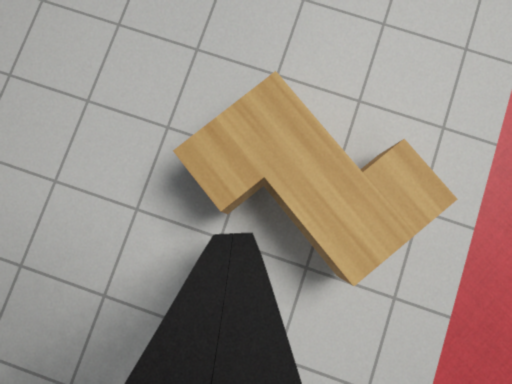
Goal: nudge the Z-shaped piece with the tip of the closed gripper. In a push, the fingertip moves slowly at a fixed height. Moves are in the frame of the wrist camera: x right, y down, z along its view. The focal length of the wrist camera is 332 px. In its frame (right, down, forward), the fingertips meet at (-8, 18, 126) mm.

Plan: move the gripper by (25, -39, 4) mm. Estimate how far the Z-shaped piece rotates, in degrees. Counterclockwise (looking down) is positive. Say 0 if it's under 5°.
-29
